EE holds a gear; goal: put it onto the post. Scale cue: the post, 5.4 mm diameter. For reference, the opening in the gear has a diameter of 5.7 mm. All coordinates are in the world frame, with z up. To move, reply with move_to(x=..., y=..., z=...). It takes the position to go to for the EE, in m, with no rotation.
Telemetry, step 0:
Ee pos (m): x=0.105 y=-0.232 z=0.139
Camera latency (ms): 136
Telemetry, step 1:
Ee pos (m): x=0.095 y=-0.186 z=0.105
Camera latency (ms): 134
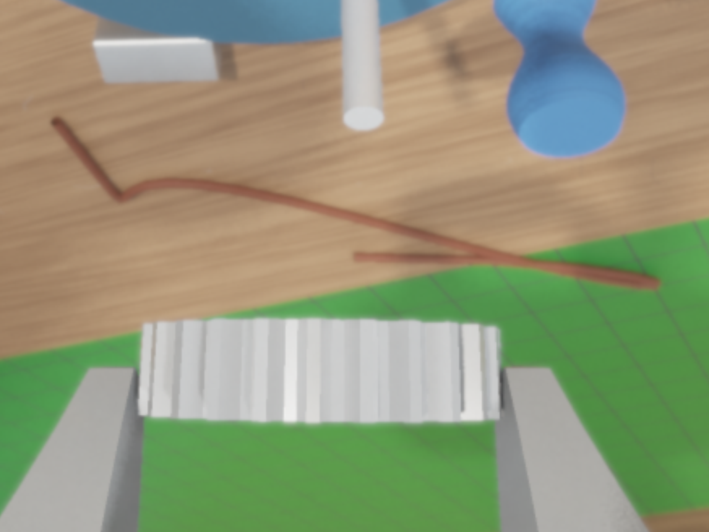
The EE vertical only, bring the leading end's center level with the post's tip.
move_to(x=0.095, y=-0.186, z=0.072)
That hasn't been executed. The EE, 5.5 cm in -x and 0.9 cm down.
move_to(x=0.040, y=-0.186, z=0.096)
